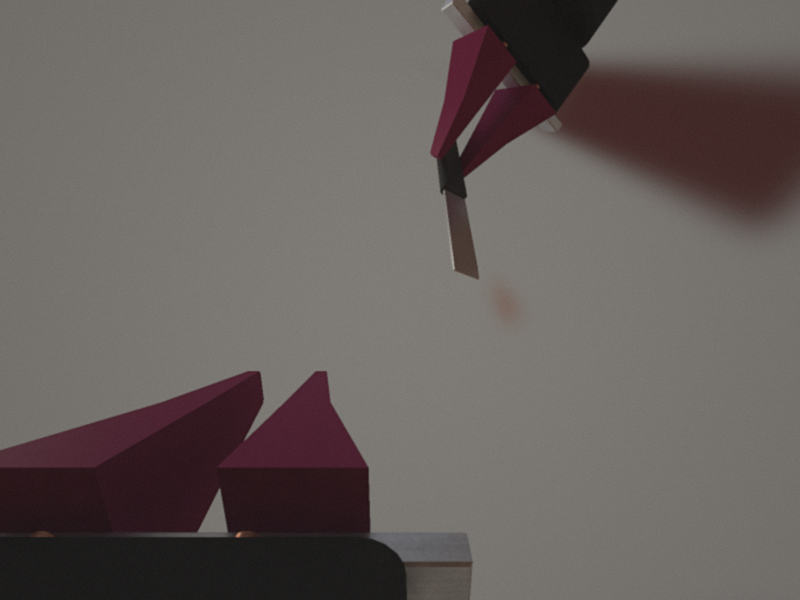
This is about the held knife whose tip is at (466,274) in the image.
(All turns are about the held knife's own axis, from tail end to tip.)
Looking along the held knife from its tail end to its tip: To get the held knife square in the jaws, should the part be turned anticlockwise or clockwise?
Anticlockwise

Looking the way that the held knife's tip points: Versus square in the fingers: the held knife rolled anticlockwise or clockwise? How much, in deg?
12° clockwise

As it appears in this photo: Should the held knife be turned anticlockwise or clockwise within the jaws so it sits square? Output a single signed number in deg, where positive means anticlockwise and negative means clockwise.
-12
